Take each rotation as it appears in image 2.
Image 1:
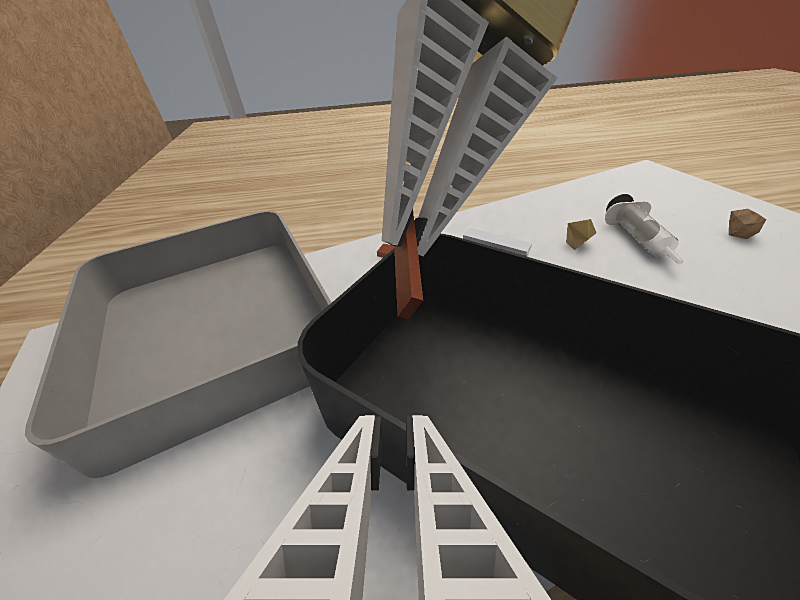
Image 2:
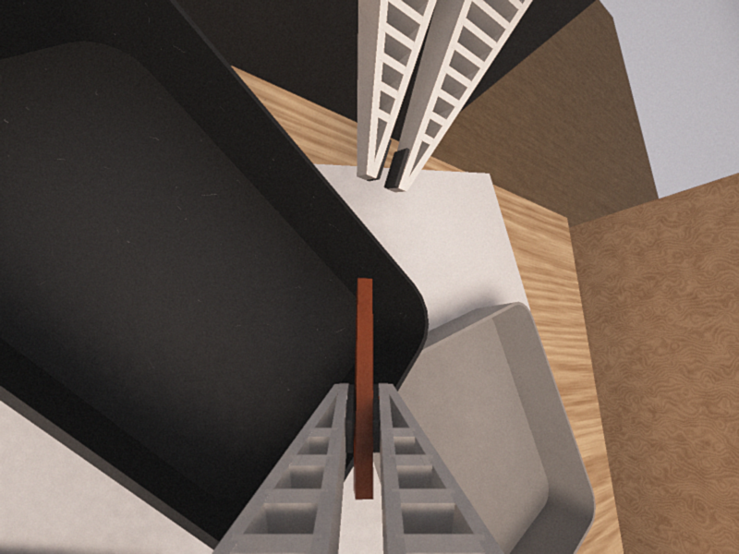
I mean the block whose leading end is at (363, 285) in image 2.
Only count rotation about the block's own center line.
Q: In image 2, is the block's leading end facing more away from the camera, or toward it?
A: away
